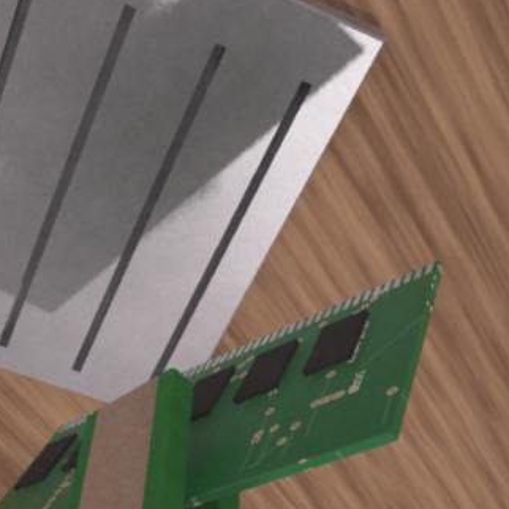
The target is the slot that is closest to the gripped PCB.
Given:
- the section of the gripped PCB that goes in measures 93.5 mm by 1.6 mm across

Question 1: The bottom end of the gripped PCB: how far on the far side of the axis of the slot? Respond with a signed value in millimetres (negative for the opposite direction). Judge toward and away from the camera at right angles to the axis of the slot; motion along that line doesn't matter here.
-3
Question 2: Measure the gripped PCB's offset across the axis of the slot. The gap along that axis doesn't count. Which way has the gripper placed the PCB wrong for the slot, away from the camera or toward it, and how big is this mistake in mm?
Toward the camera, 3 mm.
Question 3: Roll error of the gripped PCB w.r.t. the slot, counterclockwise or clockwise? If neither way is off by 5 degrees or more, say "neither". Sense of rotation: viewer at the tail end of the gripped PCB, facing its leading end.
clockwise
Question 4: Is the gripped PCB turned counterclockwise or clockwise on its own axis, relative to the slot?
clockwise
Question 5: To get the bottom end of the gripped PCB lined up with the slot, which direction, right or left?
left
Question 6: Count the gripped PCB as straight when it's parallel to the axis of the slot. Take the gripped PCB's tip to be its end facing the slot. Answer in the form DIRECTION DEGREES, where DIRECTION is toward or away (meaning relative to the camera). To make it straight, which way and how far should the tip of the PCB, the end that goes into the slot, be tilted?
toward 4.0
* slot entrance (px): [217, 256]
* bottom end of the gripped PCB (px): [225, 357]
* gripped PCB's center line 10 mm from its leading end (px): [207, 386]
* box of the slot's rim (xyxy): [144, 87, 308, 391]
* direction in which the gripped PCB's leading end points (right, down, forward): [0.34, -0.45, 0.83]
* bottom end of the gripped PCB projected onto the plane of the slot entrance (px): [226, 244]
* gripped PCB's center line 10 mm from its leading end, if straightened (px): [225, 391]
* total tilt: 19.4 degrees
